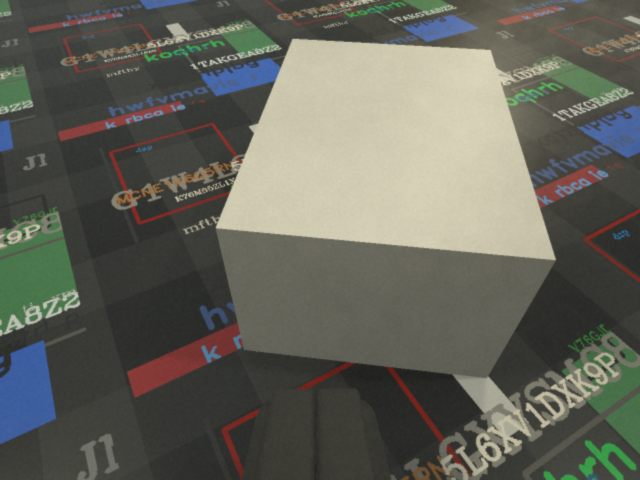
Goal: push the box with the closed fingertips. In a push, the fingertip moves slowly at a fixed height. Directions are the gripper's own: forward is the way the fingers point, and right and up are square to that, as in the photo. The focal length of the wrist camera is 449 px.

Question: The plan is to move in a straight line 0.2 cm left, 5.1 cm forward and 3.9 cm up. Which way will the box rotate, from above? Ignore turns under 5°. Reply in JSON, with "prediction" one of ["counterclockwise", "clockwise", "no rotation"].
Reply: {"prediction": "clockwise"}
